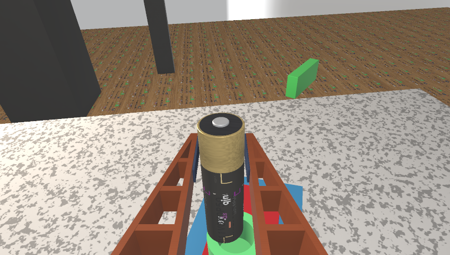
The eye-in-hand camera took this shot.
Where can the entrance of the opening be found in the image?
(235, 234)
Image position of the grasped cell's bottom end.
(225, 227)
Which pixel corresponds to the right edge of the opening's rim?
(254, 234)
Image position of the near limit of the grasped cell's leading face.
(225, 243)
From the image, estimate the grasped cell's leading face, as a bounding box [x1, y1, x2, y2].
[207, 212, 243, 243]
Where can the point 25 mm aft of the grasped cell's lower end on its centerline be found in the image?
(223, 196)
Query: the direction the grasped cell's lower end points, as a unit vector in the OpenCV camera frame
[0.03, 0.85, 0.53]
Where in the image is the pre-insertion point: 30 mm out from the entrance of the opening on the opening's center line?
(234, 202)
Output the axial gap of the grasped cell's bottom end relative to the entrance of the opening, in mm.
9.3
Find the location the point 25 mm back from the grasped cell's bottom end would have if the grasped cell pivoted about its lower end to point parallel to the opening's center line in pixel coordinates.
(223, 198)
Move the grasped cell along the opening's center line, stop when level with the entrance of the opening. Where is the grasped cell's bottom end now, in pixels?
(225, 236)
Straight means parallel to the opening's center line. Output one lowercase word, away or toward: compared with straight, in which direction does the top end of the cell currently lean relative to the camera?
away
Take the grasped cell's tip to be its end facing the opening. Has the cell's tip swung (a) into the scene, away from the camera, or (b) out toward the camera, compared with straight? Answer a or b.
b
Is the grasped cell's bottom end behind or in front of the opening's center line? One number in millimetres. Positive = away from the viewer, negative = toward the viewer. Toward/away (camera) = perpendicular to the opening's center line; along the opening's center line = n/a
-0.9
